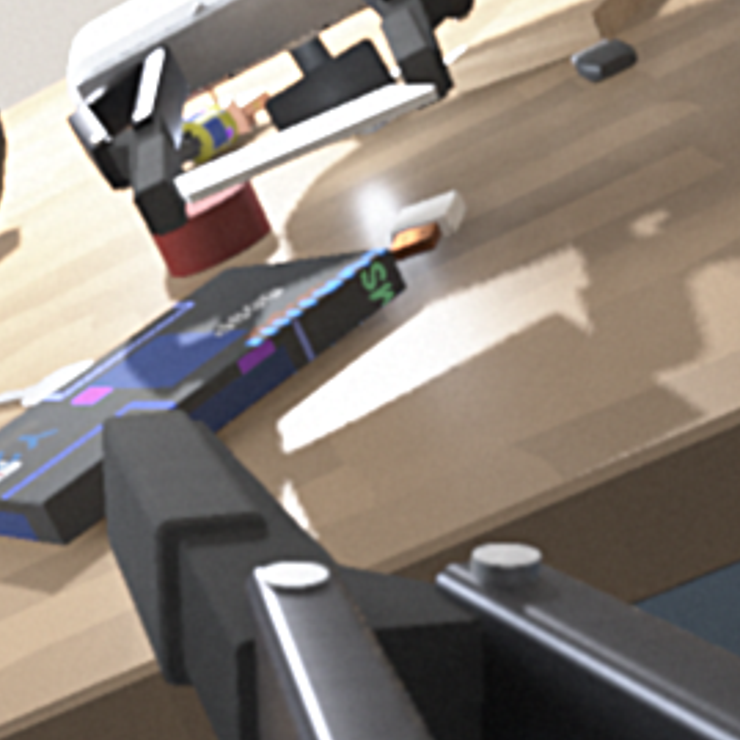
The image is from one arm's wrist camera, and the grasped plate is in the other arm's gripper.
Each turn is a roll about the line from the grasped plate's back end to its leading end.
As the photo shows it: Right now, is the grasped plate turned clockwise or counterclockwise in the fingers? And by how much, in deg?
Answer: 4.1 degrees clockwise
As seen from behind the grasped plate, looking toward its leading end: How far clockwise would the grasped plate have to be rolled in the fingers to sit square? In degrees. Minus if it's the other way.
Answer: 4.1
